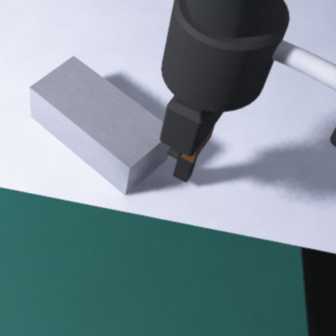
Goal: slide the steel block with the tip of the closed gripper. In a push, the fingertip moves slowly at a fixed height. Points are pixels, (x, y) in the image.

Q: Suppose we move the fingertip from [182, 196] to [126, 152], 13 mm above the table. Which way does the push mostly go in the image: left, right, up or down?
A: left

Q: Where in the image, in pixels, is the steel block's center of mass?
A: [98, 123]

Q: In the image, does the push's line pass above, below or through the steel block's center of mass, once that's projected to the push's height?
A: Through it

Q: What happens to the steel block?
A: It slides along with almost no turn.
